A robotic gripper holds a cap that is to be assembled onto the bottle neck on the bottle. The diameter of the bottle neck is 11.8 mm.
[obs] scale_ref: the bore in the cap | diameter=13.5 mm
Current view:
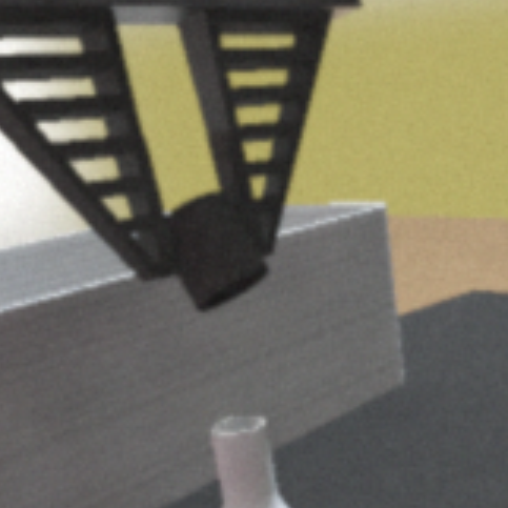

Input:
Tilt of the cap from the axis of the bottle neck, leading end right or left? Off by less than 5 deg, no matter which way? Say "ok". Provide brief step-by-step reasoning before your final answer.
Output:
Leading end at (234,290)
10 mm back along its center line: (209,248)
If it were straight, that would be at (226,242)
The difference has a component of 18.2 px left
At about 4.94 px/mm, that's 18.2 / 4.94 = 3.7 mm
Its upper end leans asin(3.7 / 10) = 22° that way, so its leading end points right
=> right

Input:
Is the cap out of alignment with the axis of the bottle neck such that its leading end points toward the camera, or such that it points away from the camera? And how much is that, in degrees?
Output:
toward, 22 deg

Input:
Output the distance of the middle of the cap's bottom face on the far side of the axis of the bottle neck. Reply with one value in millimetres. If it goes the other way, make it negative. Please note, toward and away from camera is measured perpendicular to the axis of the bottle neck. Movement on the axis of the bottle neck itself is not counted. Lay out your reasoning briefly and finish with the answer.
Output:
Leading end at (234,290), bottle neck at (238,424)
Gap along the axis ≈ 28.2 mm
Pushed straight on, it lands at (255,419)
Its miss has a component of 2.7 px away from the camera
Scale that way ≈ 1.42 px/mm
Offset = 2.7 / 1.42 = 1.9 mm
=> 1.9

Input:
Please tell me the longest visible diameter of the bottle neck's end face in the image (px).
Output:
55 px

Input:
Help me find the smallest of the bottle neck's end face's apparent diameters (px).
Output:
17 px

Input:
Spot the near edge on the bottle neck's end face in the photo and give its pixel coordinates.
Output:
(239,433)

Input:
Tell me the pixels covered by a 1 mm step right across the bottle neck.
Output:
4.7
